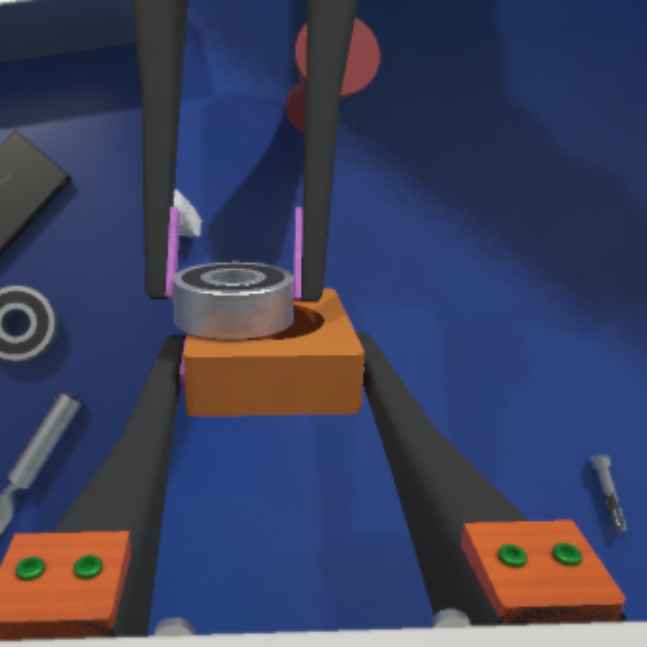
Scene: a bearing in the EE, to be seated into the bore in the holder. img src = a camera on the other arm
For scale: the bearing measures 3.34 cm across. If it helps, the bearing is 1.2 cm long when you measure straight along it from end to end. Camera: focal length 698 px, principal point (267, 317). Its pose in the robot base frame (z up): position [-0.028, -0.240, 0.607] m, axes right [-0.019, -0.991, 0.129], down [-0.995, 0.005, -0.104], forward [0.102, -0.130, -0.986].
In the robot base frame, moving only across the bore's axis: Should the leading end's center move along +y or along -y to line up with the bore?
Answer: -y
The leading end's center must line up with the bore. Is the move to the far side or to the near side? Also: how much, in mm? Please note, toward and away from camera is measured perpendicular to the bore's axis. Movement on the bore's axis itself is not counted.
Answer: Far side, 2.1 mm
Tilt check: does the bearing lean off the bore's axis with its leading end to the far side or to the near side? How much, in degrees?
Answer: 0°
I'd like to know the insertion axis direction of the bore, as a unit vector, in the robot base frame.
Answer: [-0.91, -0.03, -0.41]
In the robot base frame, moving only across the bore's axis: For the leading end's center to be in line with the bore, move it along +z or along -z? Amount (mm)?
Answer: -z, 1.1 mm
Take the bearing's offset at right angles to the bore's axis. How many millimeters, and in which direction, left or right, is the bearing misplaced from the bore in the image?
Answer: 8.4 mm, left
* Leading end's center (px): (234, 318)
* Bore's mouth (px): (263, 319)
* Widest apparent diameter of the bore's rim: 121 px
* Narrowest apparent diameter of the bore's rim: 38 px
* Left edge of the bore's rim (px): (203, 320)
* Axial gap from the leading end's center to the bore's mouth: 1.1 mm
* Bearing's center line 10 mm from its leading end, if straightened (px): (233, 284)
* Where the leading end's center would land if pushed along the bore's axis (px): (234, 322)
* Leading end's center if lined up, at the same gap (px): (263, 315)
